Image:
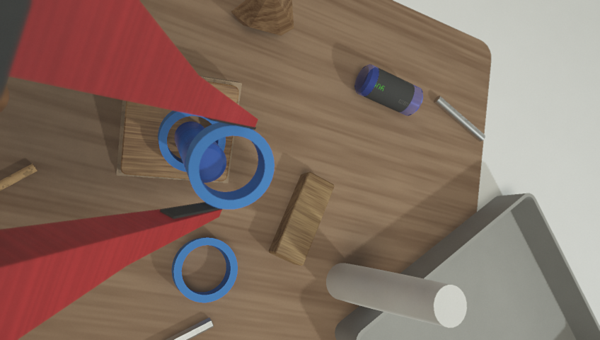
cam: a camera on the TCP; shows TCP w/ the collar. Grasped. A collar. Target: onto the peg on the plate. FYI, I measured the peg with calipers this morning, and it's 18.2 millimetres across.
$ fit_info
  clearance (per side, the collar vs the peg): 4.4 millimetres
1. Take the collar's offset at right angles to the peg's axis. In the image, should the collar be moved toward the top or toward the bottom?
Bottom
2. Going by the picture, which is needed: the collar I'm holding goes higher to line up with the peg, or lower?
lower
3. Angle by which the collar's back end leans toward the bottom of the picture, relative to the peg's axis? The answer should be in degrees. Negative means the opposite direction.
0
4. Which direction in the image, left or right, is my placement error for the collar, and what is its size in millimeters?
Right, 8.3 mm
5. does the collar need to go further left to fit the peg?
yes
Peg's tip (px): (206, 164)
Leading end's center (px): (227, 161)
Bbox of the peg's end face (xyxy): [189, 148, 222, 179]
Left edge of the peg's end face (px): (190, 165)
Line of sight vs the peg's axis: 17°
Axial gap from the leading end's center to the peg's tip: 5.0 mm
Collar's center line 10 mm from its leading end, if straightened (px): (232, 167)
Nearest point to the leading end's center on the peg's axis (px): (208, 166)
